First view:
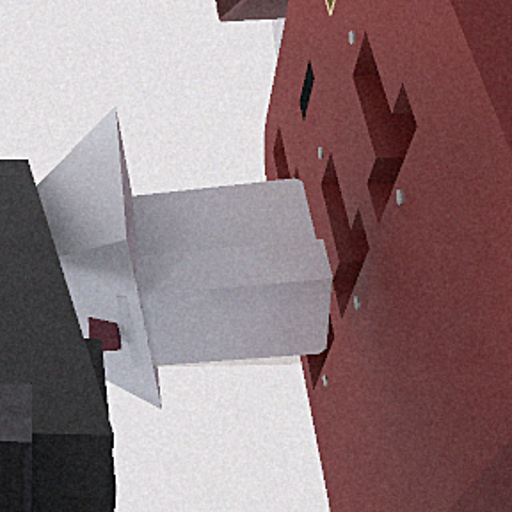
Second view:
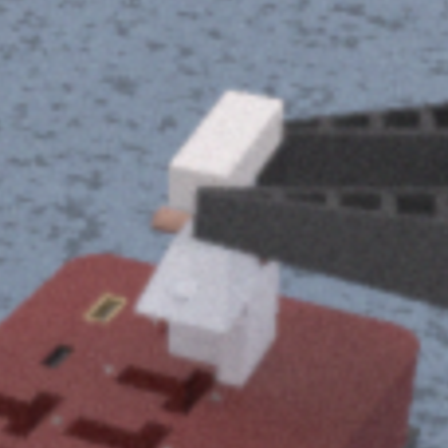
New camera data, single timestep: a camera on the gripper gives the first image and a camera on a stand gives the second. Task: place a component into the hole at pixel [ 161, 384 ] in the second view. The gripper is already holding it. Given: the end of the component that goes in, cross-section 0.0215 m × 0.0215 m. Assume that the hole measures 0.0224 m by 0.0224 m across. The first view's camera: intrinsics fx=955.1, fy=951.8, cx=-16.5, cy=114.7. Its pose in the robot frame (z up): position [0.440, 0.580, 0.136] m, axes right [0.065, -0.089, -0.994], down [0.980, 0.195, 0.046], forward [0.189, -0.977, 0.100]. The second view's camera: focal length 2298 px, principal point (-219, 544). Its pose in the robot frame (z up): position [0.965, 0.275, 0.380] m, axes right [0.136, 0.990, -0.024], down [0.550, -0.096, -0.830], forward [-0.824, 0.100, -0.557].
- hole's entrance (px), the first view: (339, 224)
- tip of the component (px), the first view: (314, 253)
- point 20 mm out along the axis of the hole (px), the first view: (213, 229)
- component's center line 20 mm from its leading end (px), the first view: (178, 265)
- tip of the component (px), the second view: (216, 353)
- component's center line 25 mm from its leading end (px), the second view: (220, 267)
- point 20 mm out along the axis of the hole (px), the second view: (167, 311)
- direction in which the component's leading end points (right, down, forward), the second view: [0.08, 0.77, 0.64]
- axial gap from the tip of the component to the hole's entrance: 7.1 mm
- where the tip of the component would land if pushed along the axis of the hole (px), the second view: (214, 379)
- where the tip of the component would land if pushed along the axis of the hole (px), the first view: (364, 251)
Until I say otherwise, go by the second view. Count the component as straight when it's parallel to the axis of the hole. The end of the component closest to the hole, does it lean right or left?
It leans right.
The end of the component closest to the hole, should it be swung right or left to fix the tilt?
It should be swung left.
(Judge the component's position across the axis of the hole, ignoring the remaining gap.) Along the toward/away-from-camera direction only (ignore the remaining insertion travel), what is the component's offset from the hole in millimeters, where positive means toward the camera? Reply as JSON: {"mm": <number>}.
{"mm": -4.4}
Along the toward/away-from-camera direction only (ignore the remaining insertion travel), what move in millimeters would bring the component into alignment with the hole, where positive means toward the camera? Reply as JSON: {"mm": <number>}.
{"mm": 4.4}
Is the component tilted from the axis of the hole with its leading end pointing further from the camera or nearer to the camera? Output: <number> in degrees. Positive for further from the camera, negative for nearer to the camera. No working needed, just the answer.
6
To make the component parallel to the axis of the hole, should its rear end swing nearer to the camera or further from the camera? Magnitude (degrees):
further, 6°
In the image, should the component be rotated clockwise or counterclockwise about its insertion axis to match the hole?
clockwise
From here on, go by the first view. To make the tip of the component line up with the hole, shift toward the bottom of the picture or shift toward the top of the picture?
up
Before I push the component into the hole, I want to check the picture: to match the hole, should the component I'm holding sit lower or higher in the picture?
higher
